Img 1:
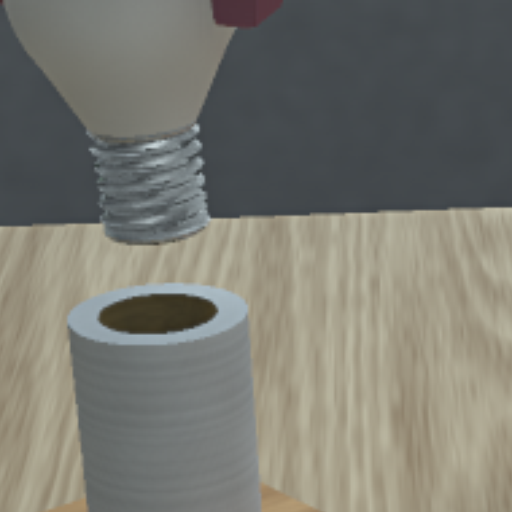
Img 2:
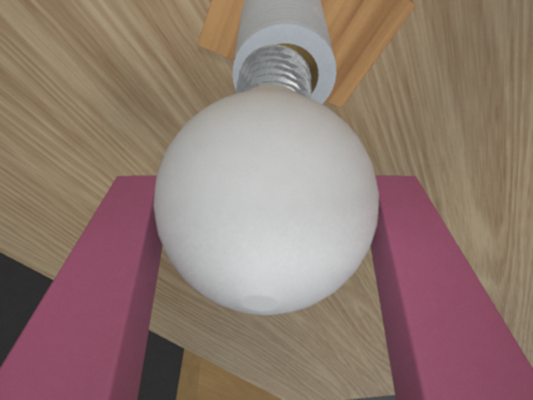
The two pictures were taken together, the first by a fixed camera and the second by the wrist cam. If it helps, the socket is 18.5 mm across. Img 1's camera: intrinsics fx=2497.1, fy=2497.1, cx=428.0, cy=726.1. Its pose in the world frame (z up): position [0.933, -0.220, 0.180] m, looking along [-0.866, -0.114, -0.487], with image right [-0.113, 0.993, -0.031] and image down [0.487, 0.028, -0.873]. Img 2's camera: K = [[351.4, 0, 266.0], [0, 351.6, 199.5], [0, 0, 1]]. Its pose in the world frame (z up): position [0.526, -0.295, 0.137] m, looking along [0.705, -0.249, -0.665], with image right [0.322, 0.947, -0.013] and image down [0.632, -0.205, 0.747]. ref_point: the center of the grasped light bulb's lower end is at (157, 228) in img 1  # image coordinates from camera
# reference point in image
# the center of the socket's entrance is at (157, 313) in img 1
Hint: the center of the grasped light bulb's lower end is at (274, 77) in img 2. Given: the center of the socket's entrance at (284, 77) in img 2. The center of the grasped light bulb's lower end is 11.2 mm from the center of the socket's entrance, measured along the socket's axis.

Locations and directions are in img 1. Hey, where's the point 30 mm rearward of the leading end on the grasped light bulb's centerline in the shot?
(130, 33)

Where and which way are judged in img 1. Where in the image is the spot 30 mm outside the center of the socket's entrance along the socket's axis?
(140, 120)

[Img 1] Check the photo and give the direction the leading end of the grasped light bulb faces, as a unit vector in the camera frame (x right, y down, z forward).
[0.08, 0.87, 0.49]

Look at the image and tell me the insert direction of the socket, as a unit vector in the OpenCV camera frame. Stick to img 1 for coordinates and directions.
[0.03, 0.87, 0.49]

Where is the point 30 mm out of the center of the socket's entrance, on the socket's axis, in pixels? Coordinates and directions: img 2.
(287, 150)

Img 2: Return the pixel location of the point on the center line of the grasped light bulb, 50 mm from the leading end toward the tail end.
(262, 265)

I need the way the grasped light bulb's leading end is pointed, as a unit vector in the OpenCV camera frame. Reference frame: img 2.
[0.05, -0.77, 0.64]

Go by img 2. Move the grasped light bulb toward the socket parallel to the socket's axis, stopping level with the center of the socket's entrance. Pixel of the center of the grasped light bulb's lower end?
(274, 55)

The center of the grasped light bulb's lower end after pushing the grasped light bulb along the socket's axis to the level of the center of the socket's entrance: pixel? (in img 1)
(163, 298)

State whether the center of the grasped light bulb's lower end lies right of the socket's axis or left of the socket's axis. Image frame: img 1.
right

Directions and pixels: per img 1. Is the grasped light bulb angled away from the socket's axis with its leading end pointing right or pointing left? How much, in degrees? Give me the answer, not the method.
right, 3°

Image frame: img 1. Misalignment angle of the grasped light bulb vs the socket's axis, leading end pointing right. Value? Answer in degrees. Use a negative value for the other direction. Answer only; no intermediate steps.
3

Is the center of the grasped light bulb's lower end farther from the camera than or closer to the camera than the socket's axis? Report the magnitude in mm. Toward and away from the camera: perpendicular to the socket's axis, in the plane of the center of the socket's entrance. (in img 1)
farther, 6.7 mm

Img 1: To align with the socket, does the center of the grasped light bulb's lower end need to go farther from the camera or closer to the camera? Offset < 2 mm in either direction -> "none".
closer

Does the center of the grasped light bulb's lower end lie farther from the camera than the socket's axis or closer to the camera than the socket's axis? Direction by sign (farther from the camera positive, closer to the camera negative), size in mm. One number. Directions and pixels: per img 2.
-6.3
